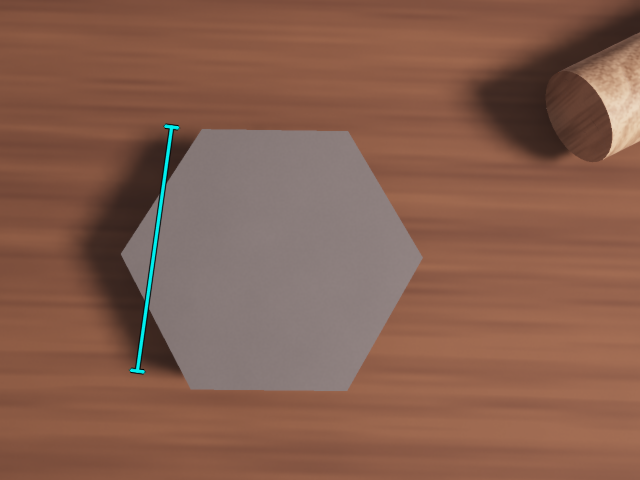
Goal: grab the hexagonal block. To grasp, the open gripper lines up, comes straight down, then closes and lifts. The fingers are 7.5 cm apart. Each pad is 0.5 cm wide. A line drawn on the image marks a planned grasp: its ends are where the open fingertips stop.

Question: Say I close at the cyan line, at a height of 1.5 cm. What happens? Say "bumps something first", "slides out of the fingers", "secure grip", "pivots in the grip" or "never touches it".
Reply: slides out of the fingers

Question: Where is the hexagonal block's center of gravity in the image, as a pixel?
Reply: (274, 260)
